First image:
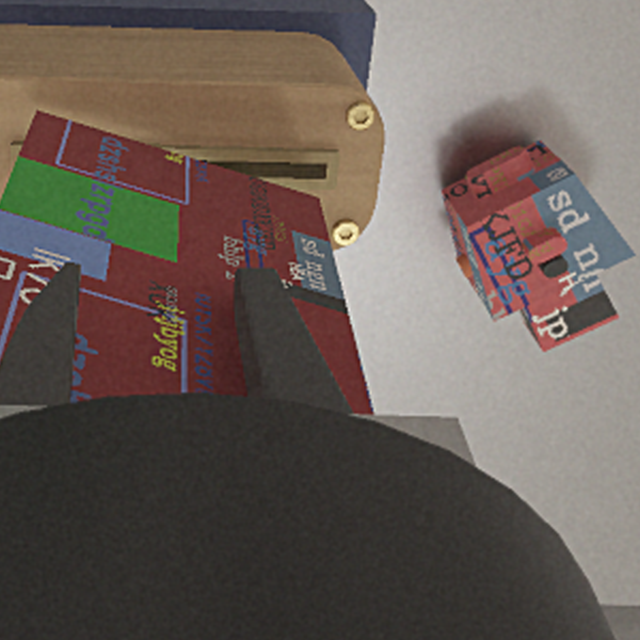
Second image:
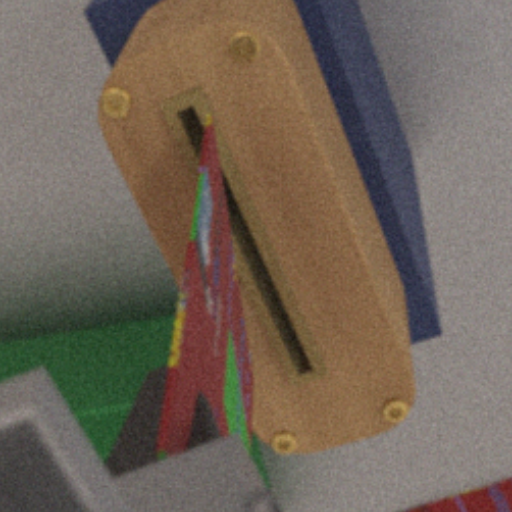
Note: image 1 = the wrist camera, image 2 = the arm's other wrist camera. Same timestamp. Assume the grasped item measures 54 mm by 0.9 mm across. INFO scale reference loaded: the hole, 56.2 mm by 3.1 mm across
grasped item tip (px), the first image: (178, 155)
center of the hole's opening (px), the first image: (174, 167)
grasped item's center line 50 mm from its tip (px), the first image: (173, 289)
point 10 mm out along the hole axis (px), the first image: (176, 188)
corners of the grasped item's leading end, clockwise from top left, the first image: (44, 111), (312, 194), (310, 199), (42, 116)
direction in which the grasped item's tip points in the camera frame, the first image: [0.07, -0.44, 0.90]
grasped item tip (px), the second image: (232, 258)
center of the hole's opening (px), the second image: (249, 250)
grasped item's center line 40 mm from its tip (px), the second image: (221, 391)
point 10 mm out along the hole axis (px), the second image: (246, 276)
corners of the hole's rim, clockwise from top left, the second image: (176, 112), (193, 105), (313, 370), (298, 375)
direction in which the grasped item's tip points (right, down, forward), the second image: [0.08, -0.61, 0.79]
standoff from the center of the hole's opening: 1.7 mm
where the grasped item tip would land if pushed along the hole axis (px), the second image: (233, 253)
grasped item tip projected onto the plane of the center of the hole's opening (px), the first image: (178, 152)
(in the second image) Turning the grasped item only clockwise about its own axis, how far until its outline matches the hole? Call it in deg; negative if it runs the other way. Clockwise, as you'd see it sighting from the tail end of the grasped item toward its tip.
-16
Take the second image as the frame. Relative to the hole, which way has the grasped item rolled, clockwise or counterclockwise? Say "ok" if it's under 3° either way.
clockwise
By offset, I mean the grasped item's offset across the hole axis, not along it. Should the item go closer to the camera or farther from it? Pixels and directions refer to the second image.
Closer
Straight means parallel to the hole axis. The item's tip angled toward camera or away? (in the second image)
toward
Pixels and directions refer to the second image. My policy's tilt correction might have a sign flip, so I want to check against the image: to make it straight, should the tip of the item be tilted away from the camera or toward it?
The tip should be tilted away from the camera.
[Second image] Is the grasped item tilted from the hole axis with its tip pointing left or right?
left
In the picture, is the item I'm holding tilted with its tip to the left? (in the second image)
Yes
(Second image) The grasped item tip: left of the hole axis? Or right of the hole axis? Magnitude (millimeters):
left, 2.9 mm
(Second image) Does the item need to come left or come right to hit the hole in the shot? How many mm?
Right, 2.9 mm
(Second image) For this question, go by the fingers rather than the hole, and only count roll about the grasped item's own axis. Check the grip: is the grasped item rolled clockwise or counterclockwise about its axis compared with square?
clockwise
